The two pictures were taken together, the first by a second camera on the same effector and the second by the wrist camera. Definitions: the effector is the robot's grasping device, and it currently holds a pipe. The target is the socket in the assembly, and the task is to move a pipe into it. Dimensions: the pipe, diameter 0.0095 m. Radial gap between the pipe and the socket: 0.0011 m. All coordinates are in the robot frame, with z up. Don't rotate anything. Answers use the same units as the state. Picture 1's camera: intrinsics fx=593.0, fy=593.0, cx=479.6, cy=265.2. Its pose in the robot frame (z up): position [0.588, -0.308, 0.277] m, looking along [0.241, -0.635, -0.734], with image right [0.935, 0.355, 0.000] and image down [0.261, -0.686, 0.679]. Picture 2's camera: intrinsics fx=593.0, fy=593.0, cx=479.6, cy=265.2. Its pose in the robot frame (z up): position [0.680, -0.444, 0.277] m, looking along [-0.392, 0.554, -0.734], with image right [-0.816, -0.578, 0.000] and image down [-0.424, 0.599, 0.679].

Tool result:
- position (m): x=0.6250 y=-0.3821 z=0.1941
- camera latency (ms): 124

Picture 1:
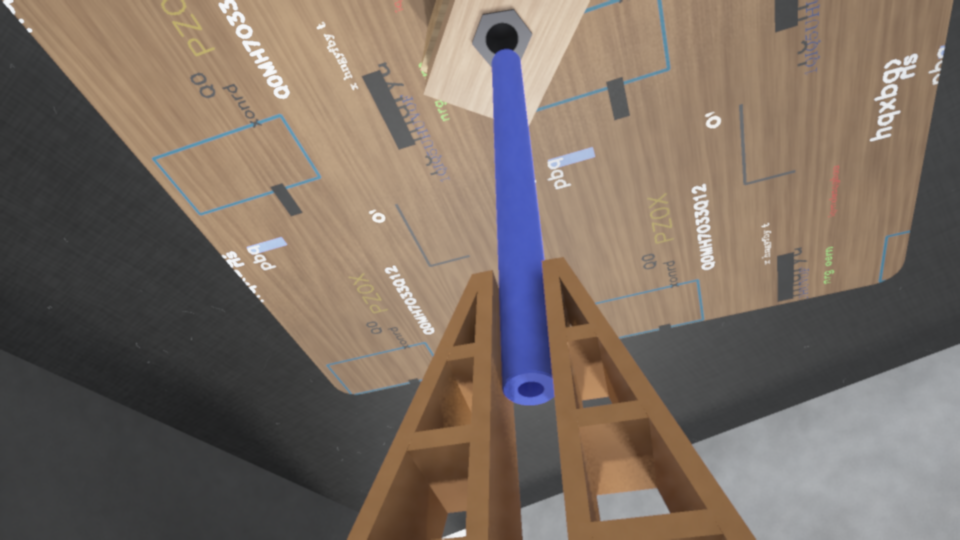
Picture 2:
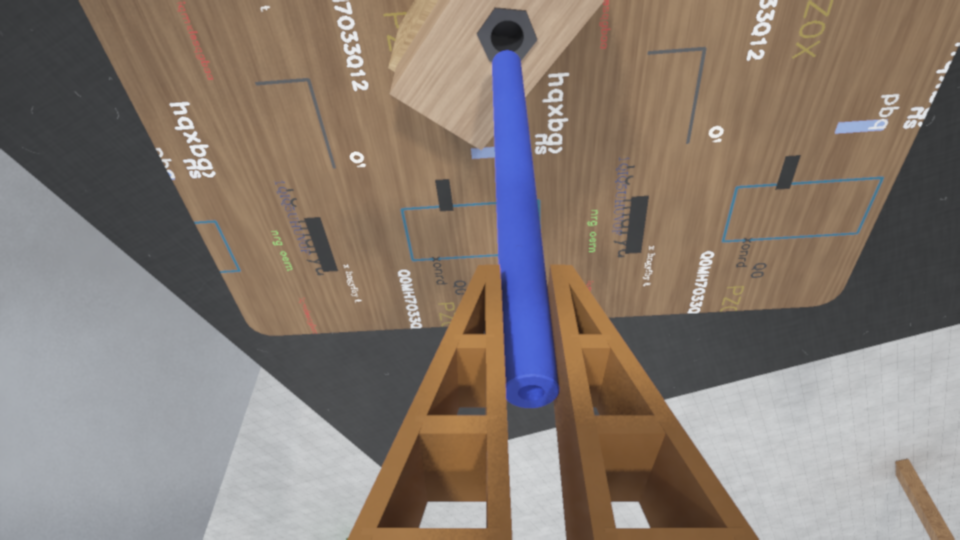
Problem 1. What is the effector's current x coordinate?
0.6250

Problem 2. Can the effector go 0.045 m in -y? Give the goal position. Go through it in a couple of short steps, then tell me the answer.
Now at x=0.6250 y=-0.3821 z=0.1941
Move by x=0.0000 y=-0.0450 z=0.0000
x: 0.6250 + 0.0000 = 0.6250
y: -0.3821 - 0.0450 = -0.4271
z: 0.1941 + 0.0000 = 0.1941
Answer: x=0.6250 y=-0.4271 z=0.1941
